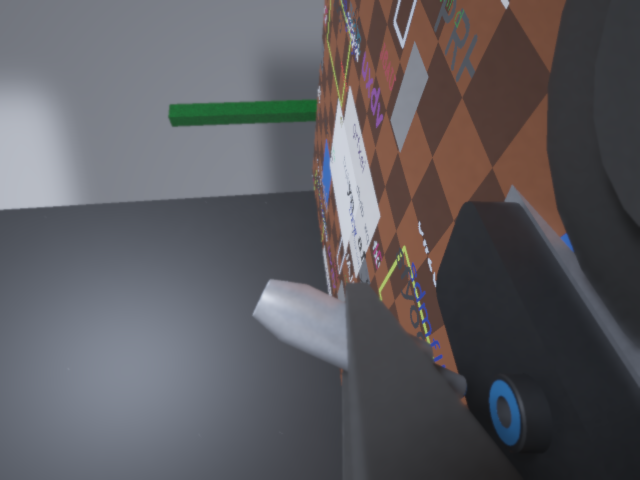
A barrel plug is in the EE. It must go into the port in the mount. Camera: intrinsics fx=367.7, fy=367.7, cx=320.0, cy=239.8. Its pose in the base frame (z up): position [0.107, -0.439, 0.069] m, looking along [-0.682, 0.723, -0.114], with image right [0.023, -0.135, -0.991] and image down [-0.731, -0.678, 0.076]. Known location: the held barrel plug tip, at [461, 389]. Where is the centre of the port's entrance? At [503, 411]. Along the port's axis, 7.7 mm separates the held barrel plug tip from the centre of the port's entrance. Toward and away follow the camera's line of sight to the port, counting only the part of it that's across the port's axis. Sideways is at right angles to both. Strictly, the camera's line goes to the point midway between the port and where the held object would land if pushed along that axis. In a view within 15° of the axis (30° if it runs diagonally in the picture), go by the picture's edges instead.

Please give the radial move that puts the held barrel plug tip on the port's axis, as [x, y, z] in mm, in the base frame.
[-0.4, -4.2, 0.6]
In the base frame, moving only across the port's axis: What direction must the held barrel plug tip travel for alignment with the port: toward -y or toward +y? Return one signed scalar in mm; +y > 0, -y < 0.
-4.2
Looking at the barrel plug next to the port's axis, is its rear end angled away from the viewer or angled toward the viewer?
Toward
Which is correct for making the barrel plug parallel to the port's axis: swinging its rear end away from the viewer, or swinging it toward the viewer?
Away
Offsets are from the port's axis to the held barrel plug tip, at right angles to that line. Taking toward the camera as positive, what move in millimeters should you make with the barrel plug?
1.3 mm
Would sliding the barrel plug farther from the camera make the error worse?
Yes
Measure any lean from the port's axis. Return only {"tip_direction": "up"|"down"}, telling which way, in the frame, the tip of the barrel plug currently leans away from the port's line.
{"tip_direction": "down"}
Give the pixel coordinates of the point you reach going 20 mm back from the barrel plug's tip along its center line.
[377, 351]
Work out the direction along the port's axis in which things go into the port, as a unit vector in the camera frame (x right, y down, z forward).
[1.00, 0.02, 0.01]
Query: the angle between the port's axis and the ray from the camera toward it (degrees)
64.5
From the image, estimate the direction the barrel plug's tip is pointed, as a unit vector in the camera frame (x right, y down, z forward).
[0.89, 0.44, 0.11]
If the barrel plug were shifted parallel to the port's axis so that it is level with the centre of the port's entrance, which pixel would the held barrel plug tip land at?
[497, 390]
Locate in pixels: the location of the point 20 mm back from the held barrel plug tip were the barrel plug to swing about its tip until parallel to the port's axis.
[366, 388]
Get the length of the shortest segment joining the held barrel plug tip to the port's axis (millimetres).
4.2
